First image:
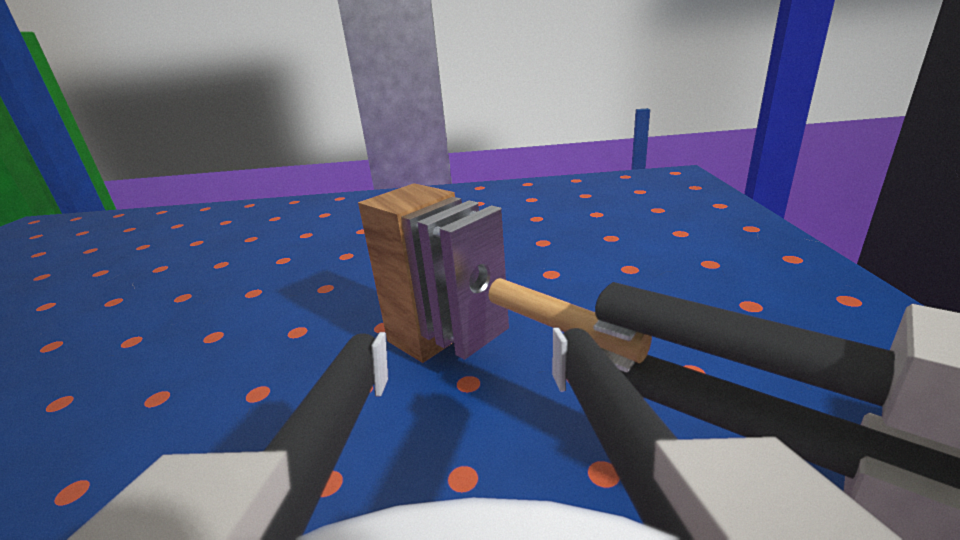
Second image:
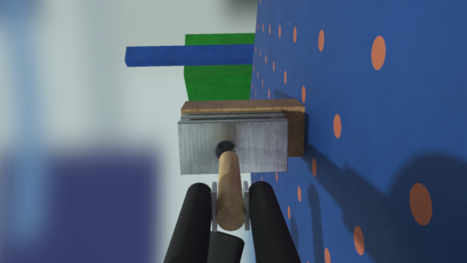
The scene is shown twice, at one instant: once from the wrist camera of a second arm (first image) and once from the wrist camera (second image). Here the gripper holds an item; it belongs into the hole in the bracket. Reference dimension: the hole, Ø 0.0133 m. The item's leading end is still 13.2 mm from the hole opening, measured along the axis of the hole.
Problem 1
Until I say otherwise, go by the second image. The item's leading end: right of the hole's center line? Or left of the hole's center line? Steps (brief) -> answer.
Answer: Tip at (229, 160), hole at (226, 150)
Gap along the axis ≈ 13.2 mm
Pushed straight in, it lands at (228, 153)
Its miss has a component of 2.6 px right
Scale that way ≈ 1.5 px/mm
Offset = 2.6 / 1.5 = 1.7 mm
=> right
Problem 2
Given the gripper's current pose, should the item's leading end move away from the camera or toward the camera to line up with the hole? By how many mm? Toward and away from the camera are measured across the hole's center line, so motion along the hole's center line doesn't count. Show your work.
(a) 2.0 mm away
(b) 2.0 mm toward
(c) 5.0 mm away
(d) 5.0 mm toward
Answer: The second image: tip at (229, 160), hole at (226, 150)
The first image: tip at (497, 290), hole at (480, 278)
Let g be the gap along the axis, d the offset away from the second image's camera, and s the offset to the right in the second image
s ≈ 1.7 mm
In the second image it looks 6.0 mm out along the axis: 0.31 g + 0.95 d - 0.01 s = 6.0
In the first image it looks 9.9 mm out along the axis: 0.77 g - 0.5 d + 0.39 s = 9.9
Solving: g = 13.3 mm, d = 2.0 mm
=> b
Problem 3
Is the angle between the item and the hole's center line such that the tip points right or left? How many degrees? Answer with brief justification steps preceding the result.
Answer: Tip at (229, 160)
50 mm back along its center line: (230, 194)
If it were straight, that would be at (230, 194)
The difference has a component of 0.4 px left
At about 2.02 px/mm, that's 0.4 / 2.02 = 0.2 mm
Its tail end leans asin(0.2 / 50) = 0° that way
=> 0°
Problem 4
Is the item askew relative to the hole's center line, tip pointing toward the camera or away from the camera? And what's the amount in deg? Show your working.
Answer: If it were straight, the item would be seen about 20° from end-on
It's seen about 20° from end-on
Its tail end leans 20 - 20 = 0°
=> 0°
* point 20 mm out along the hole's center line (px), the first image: (510, 290)
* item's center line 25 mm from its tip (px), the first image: (539, 307)
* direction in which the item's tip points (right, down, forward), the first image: [-0.72, -0.25, 0.65]
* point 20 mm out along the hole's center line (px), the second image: (226, 161)
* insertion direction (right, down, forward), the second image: [-0.03, -0.26, 0.97]
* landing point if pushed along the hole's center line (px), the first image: (477, 283)
